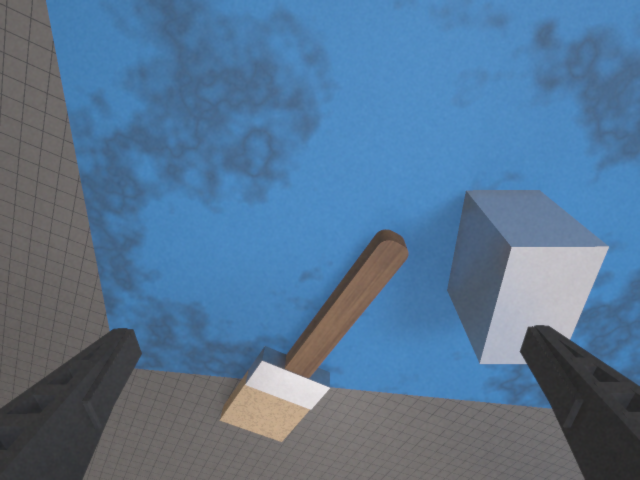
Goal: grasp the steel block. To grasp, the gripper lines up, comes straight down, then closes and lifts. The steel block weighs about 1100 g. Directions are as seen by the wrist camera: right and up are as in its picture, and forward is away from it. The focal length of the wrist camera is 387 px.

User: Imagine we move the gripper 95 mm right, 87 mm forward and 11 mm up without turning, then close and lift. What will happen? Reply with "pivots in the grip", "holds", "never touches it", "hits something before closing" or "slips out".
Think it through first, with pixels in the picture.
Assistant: Open fingertips: (405, 274) and (620, 271)
Their height above the table: 24 mm
Way in: clear.
The fingers overlap it by 33 mm from their tips.
Width at the pads: 37 mm
Once gripped, the pads press on it head-on.
Weight: about 1100 g
Center of mass: (510, 273), 3 mm horizontally from the middle of where it's gripped
The pads can hold that.
Answer: holds

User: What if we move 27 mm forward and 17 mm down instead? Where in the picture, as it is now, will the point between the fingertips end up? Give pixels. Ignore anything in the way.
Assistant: (327, 368)

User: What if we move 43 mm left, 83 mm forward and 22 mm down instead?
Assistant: (238, 342)
